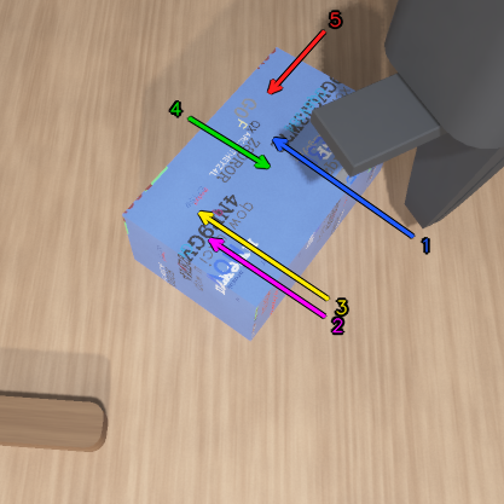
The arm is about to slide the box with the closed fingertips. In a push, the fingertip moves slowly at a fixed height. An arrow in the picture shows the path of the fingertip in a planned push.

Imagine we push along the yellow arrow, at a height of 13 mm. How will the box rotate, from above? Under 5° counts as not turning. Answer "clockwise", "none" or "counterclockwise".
clockwise
